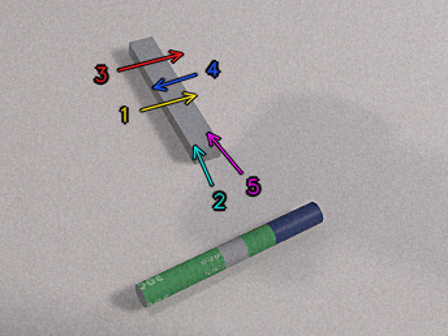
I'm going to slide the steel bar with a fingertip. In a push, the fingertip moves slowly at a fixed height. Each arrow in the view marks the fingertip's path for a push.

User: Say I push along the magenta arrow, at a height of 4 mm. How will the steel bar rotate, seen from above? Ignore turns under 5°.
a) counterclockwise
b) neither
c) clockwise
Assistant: b
